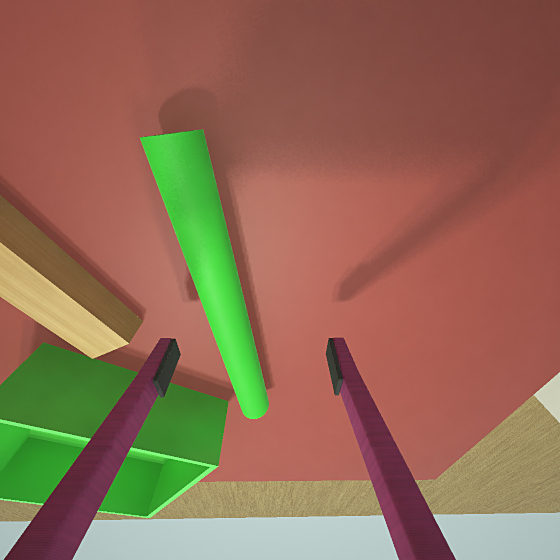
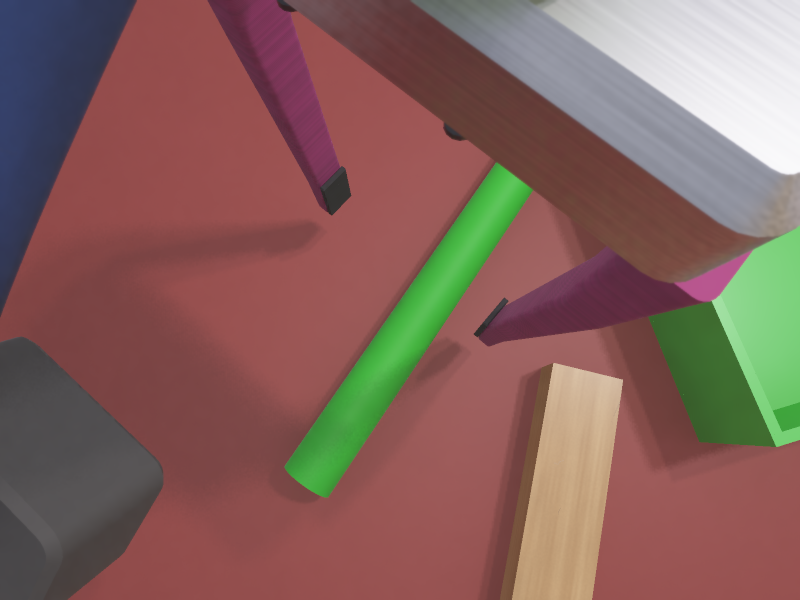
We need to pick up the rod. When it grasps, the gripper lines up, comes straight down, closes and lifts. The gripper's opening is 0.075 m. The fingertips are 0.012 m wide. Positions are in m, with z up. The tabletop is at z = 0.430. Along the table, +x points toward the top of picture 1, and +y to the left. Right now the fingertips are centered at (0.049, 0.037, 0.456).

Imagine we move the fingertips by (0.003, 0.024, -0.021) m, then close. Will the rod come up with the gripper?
Yes.

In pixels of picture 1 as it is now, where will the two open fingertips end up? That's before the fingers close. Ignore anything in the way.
(147, 313) and (279, 313)

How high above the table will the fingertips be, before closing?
0.005 m

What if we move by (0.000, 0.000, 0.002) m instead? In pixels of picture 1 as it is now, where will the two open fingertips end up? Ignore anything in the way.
(177, 348) and (327, 348)
